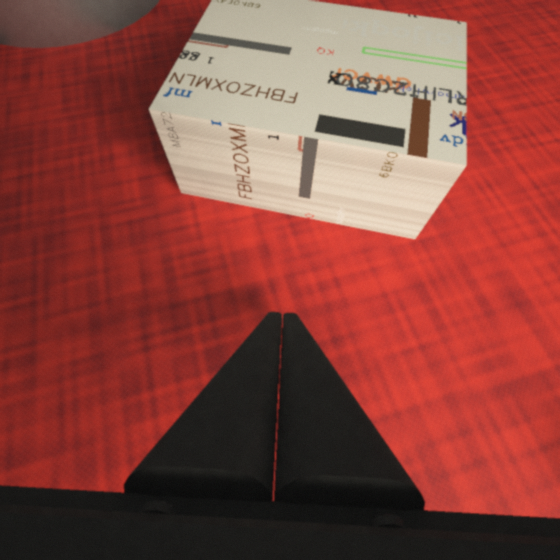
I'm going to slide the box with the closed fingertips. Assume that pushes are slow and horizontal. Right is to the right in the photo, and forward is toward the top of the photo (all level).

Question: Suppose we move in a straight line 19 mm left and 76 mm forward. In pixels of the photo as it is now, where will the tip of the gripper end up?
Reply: (237, 151)

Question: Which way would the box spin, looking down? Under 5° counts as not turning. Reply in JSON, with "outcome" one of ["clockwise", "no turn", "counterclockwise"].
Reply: {"outcome": "clockwise"}
